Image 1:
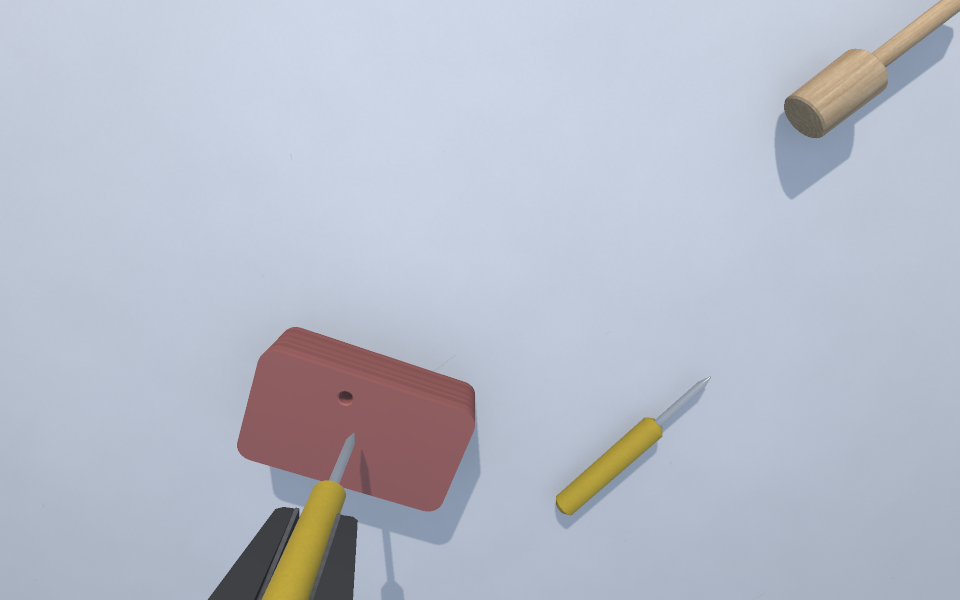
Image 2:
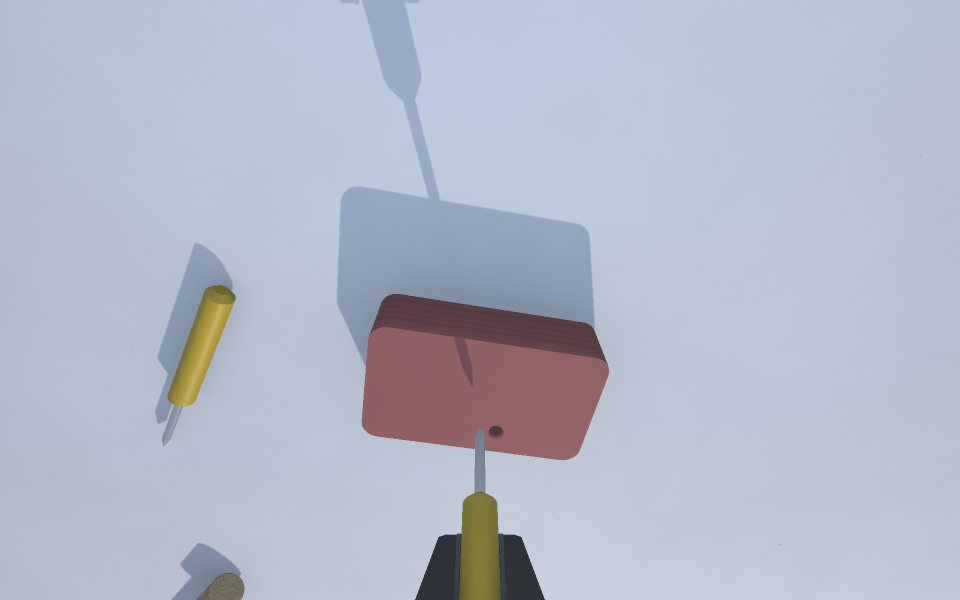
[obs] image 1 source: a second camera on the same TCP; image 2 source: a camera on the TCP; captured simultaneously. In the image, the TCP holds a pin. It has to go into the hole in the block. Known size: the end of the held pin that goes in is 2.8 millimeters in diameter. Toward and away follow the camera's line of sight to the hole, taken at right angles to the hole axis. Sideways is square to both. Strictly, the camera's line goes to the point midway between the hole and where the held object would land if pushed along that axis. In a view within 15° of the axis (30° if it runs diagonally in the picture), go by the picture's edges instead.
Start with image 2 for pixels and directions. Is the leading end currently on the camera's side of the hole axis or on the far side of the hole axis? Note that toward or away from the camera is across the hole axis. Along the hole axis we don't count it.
Camera's side
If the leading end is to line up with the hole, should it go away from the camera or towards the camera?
Away
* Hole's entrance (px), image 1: [345, 398]
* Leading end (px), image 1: [353, 433]
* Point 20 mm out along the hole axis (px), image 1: [326, 436]
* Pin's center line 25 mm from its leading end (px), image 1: [330, 490]
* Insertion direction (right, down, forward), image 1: [-0.01, -0.32, 0.95]
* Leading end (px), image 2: [480, 428]
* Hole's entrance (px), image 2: [495, 432]
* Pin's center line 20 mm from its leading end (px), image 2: [480, 483]
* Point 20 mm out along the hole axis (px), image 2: [497, 484]
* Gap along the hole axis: 6 mm
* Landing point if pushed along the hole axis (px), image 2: [480, 413]
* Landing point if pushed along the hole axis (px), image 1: [358, 421]
